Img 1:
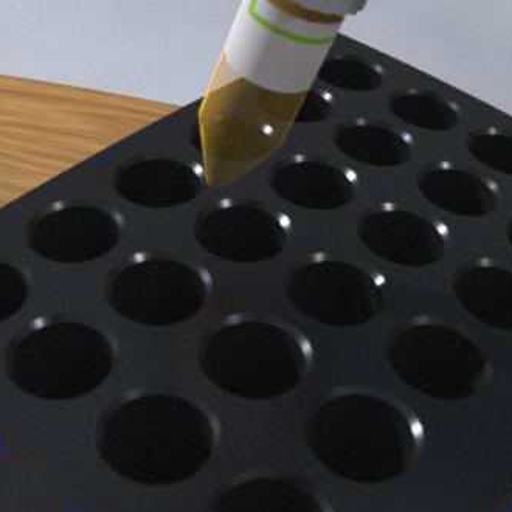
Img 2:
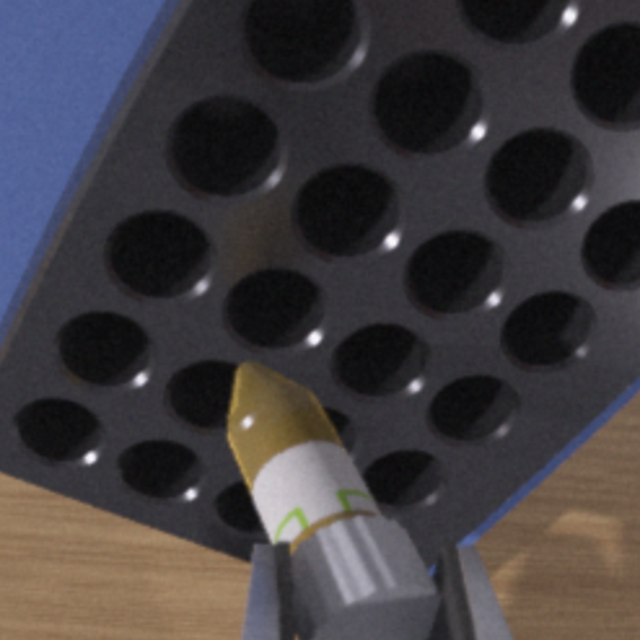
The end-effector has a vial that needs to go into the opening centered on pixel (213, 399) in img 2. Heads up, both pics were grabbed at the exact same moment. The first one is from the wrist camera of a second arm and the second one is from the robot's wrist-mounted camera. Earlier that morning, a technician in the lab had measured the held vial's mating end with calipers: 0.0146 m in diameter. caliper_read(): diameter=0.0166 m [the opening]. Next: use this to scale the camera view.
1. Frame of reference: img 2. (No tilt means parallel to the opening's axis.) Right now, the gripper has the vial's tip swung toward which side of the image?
Left
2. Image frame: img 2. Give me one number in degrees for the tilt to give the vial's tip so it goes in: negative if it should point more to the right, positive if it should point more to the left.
-16°
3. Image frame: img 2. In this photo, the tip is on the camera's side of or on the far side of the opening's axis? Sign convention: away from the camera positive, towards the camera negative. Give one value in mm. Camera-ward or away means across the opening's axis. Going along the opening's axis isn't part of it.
-16.2
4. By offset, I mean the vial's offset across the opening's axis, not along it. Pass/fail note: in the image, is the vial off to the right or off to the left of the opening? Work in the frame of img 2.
Off to the right
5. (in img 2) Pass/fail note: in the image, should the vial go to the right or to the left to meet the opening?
To the left
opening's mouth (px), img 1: x=158, y=286
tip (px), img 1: x=216, y=182
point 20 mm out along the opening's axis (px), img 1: x=158, y=194
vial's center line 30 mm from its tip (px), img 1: x=277, y=43
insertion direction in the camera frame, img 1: [-0.01, 0.60, 0.80]
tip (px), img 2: x=248, y=370
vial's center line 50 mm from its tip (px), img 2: x=367, y=614
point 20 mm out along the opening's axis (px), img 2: x=212, y=477
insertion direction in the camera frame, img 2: [0.00, -0.74, 0.67]
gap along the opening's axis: 11.9 mm
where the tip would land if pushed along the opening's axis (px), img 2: x=247, y=327
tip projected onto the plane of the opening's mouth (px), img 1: x=213, y=233
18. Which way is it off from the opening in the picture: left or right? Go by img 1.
Right
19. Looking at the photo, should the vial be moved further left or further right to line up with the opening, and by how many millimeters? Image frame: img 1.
Further left, 9.5 mm
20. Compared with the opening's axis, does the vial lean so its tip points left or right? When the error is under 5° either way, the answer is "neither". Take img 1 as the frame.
left
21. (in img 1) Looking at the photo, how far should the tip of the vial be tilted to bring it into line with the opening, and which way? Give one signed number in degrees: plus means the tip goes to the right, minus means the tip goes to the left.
16°
